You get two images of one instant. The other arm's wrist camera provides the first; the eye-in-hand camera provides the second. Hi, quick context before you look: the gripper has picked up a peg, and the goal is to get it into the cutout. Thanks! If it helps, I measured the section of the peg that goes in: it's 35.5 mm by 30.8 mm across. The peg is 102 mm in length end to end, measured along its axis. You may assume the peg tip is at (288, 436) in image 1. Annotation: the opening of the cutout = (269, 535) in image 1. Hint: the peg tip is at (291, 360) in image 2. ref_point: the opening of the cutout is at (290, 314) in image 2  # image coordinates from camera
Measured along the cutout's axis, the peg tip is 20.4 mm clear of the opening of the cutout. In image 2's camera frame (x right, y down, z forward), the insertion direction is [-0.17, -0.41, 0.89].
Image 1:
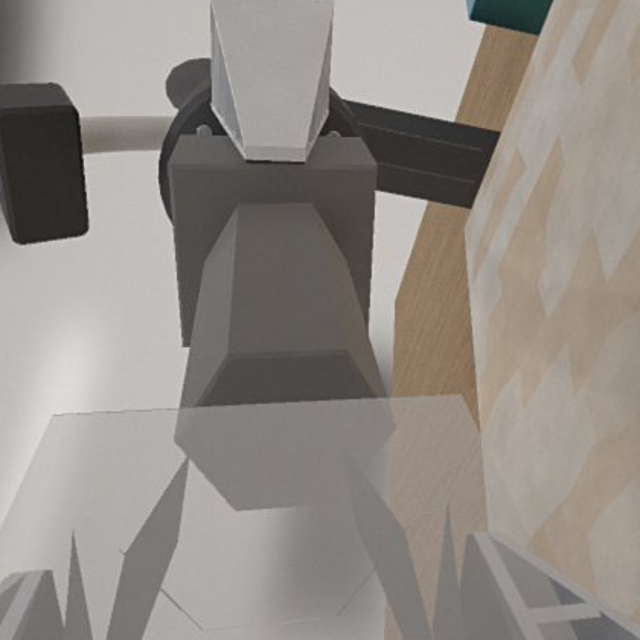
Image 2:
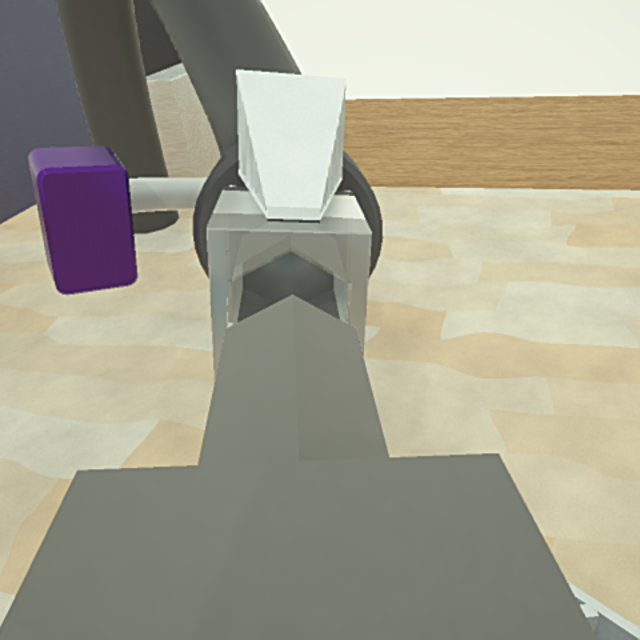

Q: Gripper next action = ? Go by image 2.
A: Shift the peg 3.3 mm to the near side. Then slide it straight in.
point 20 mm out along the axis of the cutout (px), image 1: (267, 438)
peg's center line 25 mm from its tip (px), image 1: (282, 354)
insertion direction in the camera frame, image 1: [0.15, 0.42, -0.90]
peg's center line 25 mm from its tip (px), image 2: (293, 417)
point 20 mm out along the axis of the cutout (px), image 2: (291, 347)
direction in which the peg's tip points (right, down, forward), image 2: [-0.17, -0.41, 0.89]
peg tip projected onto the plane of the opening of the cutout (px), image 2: (290, 325)
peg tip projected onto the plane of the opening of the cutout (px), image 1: (294, 534)
